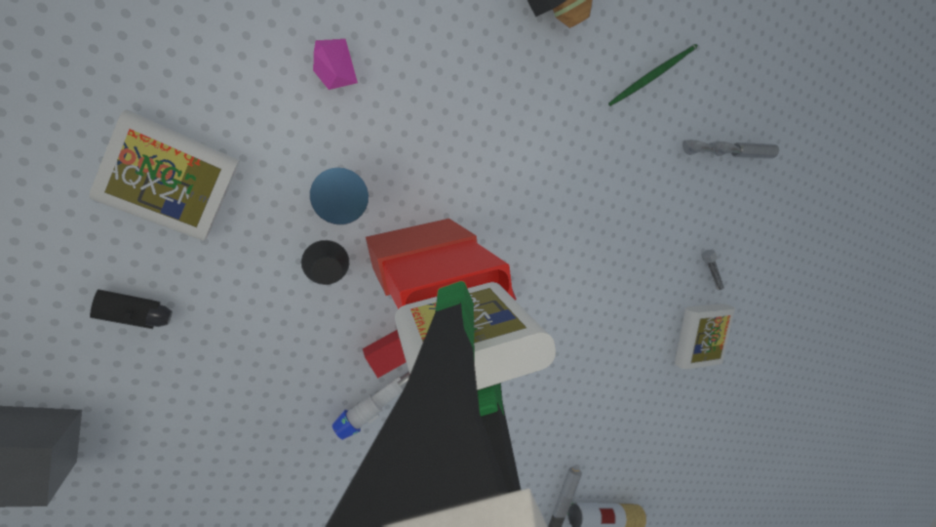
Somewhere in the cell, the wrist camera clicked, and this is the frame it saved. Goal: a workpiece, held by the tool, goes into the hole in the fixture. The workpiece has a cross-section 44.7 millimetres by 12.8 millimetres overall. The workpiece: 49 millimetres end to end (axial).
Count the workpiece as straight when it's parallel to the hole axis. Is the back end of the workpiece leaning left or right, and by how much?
Left, 4°
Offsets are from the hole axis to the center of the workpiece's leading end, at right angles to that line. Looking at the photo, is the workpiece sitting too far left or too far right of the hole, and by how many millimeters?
Too far left, 6.5 mm
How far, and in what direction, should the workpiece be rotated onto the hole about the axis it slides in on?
2 degrees clockwise
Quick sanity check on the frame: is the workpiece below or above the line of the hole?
Below
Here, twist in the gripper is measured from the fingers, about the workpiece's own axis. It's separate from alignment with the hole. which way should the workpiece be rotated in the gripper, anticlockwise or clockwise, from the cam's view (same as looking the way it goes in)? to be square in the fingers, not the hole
anticlockwise
